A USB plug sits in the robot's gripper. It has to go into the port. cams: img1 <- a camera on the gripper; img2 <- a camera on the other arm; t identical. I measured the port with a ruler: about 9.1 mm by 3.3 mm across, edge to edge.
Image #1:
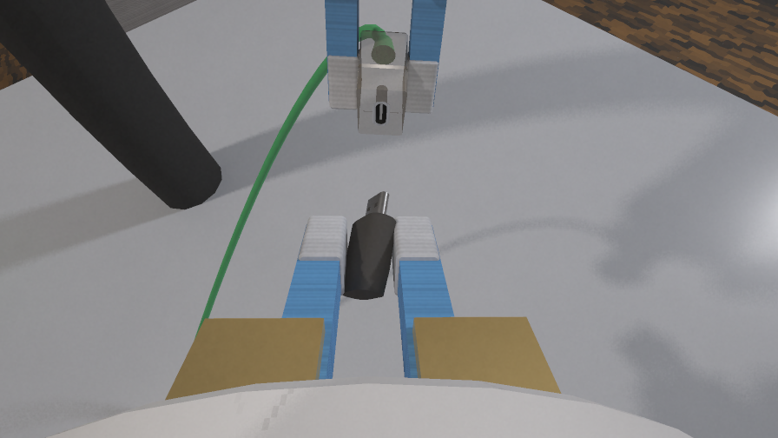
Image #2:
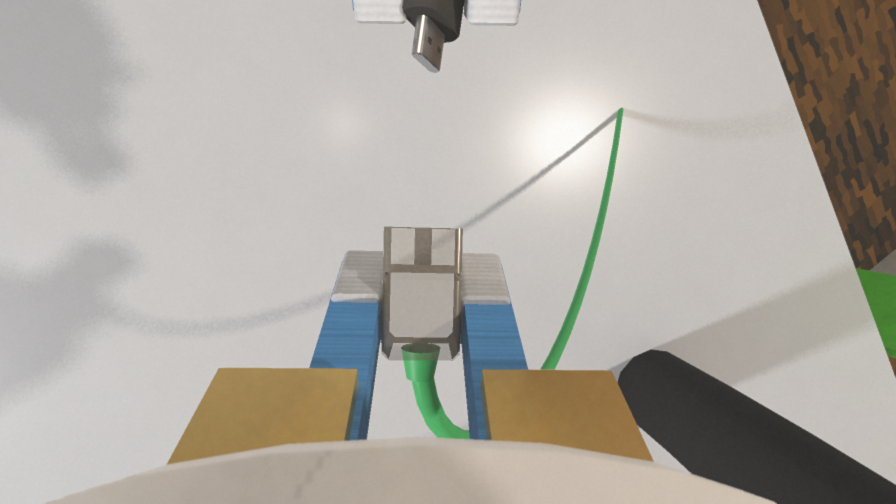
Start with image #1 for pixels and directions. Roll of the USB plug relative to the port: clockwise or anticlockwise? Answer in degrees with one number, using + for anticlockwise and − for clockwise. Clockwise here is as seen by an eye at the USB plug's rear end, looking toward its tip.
-30
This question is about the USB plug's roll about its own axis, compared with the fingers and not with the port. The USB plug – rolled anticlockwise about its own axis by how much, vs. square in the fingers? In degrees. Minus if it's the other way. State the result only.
-29
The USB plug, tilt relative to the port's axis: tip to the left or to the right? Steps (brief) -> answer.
Tip at (378, 196)
20 mm back along its center line: (365, 273)
If it were straight, that would be at (375, 273)
The difference has a component of 10.2 px to the left
At about 4.32 px/mm, that's 10.2 / 4.32 = 2.4 mm
Its rear end leans asin(2.4 / 20) = 7° that way, so its tip points to the right
=> right
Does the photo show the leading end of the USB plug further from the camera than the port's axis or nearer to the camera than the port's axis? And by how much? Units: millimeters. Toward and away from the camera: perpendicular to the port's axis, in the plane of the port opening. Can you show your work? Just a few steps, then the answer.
Image #1: tip at (378, 196), port at (380, 114)
Image #2: tip at (426, 63), port at (423, 228)
Let g be the gap along the axis, d the offset away from image #1's camera, and s the offset to the right in image #1
s ≈ 0.2 mm
In image #1 it looks 20.2 mm out along the axis: 0.77 g + 0.64 d = 20.2
In image #2 it looks 30.3 mm out along the axis: 1.0 g - 0.01 d = 30.3
Solving: g = 30.3 mm, d = -4.8 mm
=> nearer, 4.8 mm
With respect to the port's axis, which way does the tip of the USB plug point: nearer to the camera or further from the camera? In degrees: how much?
nearer, 1 deg
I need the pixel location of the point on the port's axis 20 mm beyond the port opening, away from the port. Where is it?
(378, 171)
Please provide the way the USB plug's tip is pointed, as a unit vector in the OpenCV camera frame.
[0.14, -0.91, 0.39]
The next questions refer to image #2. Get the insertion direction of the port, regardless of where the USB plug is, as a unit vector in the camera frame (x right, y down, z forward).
[-0.03, 1.00, 0.04]
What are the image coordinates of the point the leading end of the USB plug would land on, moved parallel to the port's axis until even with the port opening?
(422, 227)
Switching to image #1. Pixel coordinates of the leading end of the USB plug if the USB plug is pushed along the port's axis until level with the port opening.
(382, 103)
